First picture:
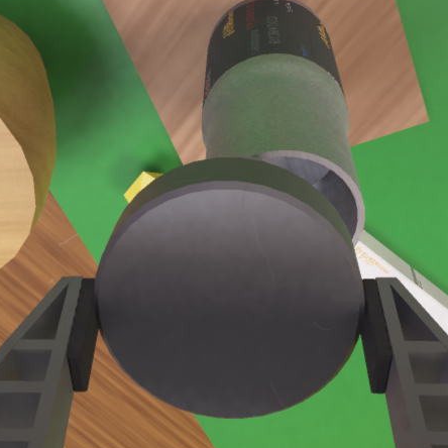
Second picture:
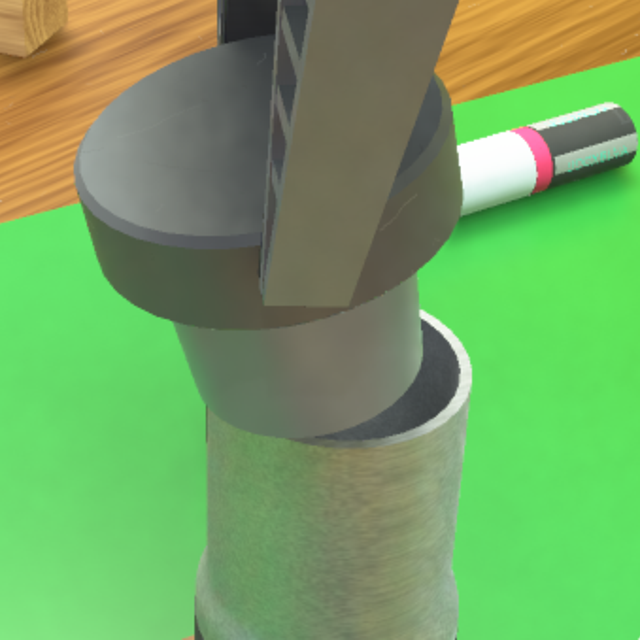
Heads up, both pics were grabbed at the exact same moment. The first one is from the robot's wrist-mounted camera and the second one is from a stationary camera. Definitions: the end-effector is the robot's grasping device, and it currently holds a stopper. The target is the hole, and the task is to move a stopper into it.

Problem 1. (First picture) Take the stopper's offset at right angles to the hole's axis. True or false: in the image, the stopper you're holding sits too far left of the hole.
True
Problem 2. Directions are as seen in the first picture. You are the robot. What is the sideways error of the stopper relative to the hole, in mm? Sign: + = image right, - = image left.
-10.1 mm
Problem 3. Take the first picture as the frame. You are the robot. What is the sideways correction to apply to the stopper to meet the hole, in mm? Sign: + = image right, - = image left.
+10.1 mm
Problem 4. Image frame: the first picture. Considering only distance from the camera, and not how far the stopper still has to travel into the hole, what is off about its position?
It is too close to the camera
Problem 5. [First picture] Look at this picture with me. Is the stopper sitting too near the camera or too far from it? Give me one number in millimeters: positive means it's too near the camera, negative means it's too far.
+6.5 mm
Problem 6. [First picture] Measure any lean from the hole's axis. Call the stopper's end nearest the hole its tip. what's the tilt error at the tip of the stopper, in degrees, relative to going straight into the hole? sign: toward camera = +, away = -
-12°
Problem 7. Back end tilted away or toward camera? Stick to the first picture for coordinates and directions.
toward
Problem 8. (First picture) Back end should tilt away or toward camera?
away
